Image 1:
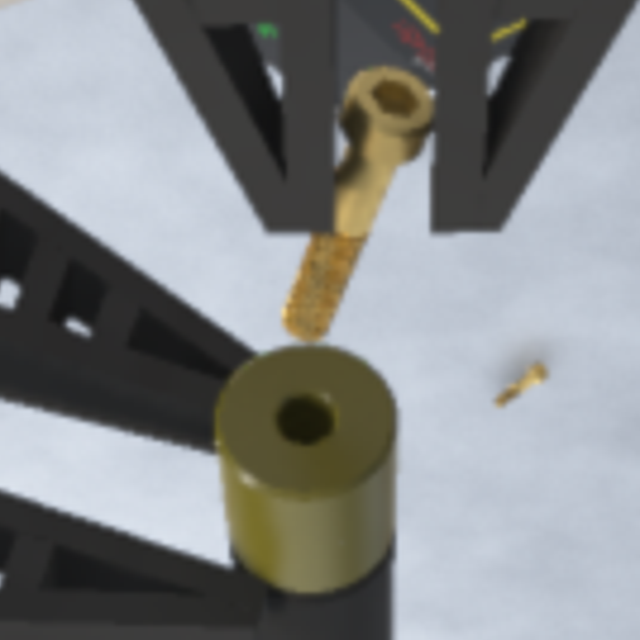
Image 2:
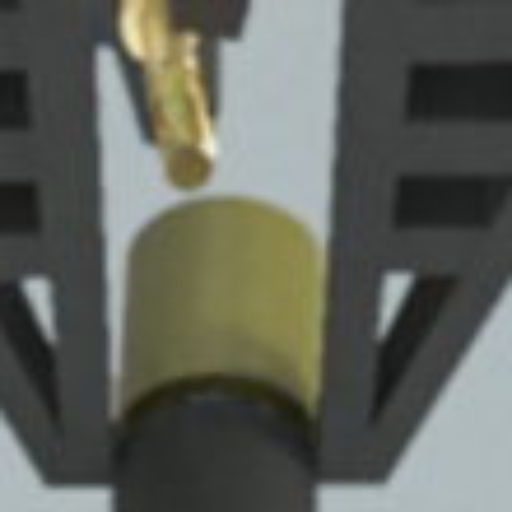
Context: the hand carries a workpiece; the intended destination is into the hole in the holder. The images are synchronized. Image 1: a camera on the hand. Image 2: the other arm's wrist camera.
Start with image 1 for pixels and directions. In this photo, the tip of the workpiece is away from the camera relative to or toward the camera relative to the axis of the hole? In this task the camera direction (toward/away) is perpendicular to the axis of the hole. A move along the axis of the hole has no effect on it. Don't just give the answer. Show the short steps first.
Image 1: tip at [304, 323], hole at [306, 417]
Image 2: tip at [189, 168], hole at [225, 266]
Let g be the gap along the axis, d the offset away from image 1's camera, and s the offset to the right in image 1
s ≈ 0.2 mm
In image 1 it looks 5.3 mm out along the axis: 0.56 g + 0.83 d = 5.3
In image 2 it looks -2.3 mm across the axis (right is positive): -0.96 d - 0.27 s = -2.3
Solving: g = 6.0 mm, d = 2.3 mm
Answer: Away

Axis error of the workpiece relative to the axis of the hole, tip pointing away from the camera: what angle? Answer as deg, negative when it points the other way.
-4
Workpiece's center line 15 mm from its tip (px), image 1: [383, 128]
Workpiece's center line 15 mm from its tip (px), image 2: [161, 22]
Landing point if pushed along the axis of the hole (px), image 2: [184, 258]
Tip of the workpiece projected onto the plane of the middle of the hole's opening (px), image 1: [307, 384]

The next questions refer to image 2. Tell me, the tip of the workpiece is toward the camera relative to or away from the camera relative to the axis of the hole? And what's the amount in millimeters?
Toward, 0.4 mm

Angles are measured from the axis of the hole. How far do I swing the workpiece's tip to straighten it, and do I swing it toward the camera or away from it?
16°, away from the camera

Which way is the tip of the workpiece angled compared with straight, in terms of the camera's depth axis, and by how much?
Toward the camera, 16°
